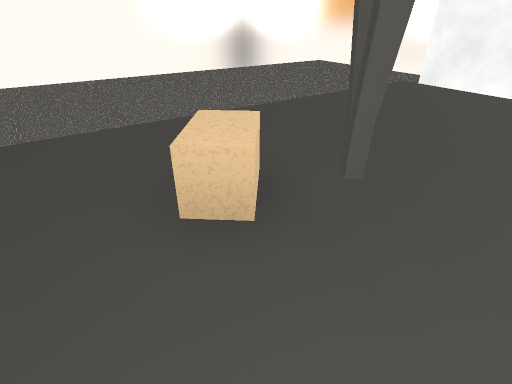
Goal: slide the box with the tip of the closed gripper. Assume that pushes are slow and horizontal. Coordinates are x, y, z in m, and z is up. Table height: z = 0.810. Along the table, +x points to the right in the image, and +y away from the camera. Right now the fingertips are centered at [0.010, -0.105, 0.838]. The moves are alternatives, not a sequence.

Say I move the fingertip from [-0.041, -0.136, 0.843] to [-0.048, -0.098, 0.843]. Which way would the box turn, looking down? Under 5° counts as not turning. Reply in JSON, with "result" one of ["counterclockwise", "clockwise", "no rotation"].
{"result": "no rotation"}

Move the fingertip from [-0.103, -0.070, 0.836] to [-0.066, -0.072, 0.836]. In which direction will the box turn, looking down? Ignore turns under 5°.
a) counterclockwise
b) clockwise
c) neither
c

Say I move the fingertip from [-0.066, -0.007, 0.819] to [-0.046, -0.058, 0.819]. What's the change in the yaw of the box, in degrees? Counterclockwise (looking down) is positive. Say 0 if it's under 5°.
-13

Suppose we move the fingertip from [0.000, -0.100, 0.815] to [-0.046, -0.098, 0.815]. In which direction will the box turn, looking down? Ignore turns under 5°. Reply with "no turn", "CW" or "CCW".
CW

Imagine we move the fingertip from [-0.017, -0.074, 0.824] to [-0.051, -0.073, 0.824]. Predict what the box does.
It slides along with almost no turn.

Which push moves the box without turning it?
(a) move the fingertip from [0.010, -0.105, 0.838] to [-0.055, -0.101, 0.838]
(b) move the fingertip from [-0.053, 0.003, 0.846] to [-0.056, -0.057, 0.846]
(b)

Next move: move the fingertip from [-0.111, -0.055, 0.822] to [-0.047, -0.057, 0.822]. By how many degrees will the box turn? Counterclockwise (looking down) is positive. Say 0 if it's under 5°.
-33
